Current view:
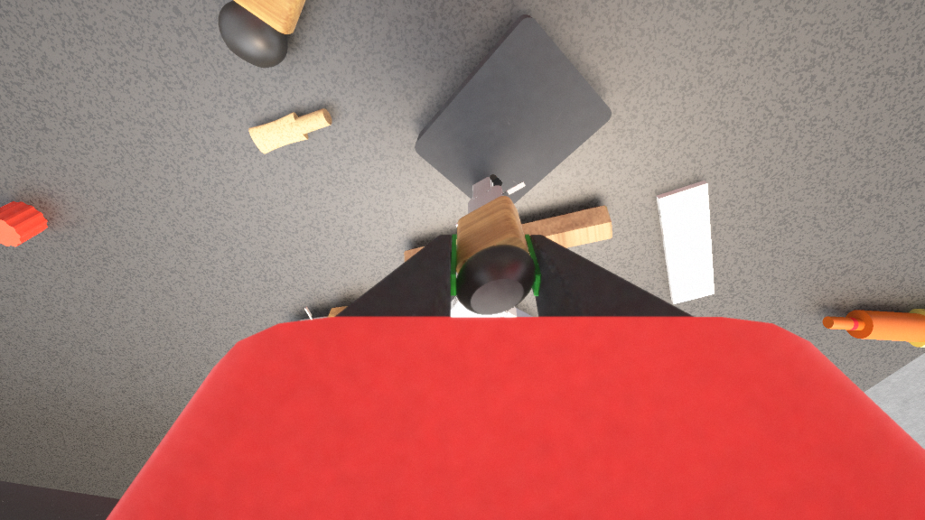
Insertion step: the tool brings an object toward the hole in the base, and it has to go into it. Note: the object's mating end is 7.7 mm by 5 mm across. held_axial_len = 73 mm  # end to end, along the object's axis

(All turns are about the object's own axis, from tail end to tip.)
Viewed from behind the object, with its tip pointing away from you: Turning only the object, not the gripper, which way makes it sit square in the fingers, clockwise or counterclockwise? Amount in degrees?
31 deg clockwise

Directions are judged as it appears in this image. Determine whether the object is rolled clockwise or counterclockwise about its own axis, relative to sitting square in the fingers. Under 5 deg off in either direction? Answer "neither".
counterclockwise

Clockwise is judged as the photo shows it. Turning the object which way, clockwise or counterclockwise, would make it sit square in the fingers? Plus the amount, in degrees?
31 deg clockwise

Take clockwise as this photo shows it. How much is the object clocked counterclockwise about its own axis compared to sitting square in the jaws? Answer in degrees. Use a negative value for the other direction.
31
